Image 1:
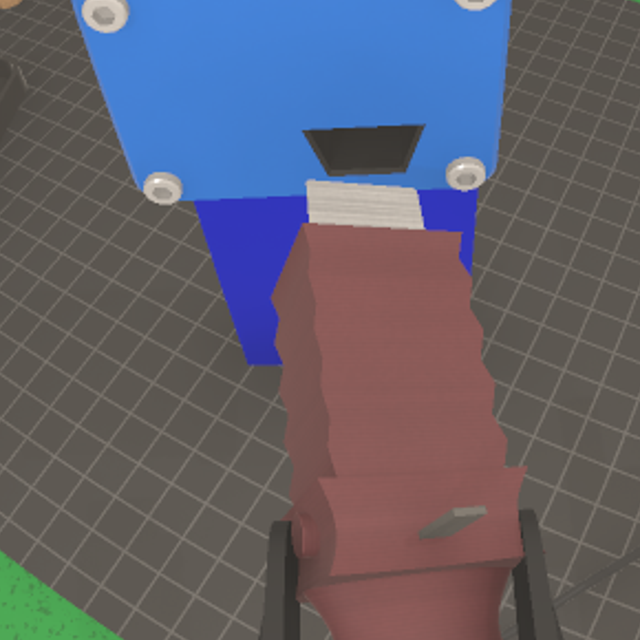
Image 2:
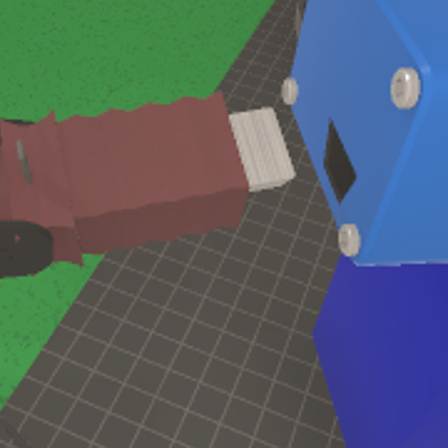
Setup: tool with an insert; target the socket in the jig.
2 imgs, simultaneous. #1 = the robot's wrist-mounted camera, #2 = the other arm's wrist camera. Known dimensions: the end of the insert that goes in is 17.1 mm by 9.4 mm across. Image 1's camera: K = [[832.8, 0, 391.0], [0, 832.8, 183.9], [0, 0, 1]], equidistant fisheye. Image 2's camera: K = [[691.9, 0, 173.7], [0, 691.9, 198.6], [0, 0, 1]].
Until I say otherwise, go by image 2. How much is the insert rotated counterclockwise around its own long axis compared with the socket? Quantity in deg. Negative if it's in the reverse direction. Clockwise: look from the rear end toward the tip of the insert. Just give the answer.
-20

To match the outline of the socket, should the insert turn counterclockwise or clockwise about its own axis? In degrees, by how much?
Counterclockwise, 20°

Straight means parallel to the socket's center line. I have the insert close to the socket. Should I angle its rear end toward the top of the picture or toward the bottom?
Top
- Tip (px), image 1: [352, 201]
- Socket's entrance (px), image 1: [365, 151]
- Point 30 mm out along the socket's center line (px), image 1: [369, 307]
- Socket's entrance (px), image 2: [336, 165]
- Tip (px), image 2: [280, 152]
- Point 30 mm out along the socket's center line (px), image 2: [200, 169]
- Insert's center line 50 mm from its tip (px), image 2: [47, 194]
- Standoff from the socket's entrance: 13 mm
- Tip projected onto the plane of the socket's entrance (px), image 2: [337, 150]
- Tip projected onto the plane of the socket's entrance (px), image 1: [352, 141]
